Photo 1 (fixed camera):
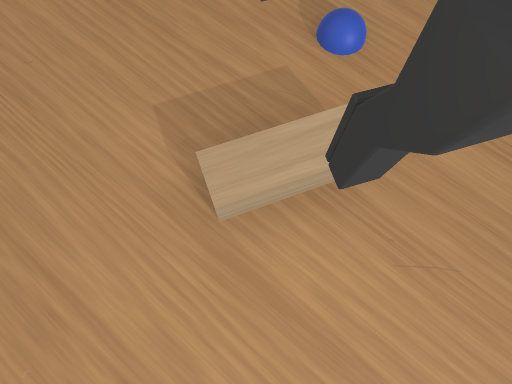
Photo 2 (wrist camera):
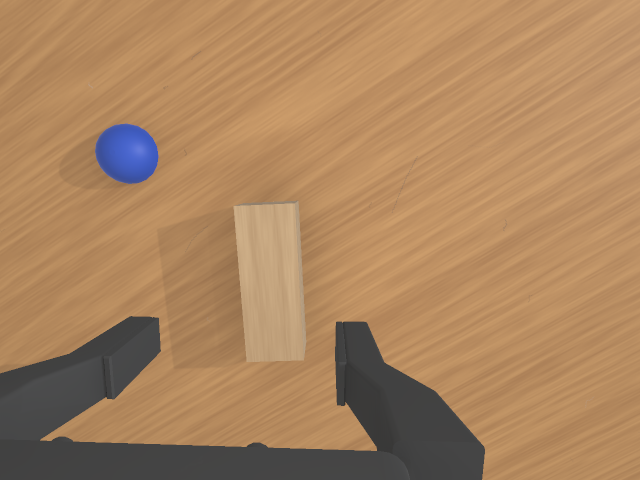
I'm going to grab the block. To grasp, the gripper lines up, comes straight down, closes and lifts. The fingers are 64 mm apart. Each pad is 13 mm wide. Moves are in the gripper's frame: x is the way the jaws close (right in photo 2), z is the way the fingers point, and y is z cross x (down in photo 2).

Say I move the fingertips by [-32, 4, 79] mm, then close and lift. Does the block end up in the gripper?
No

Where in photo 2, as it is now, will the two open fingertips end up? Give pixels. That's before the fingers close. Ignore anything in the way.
[168, 282] and [277, 284]

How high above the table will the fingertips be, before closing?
9 mm
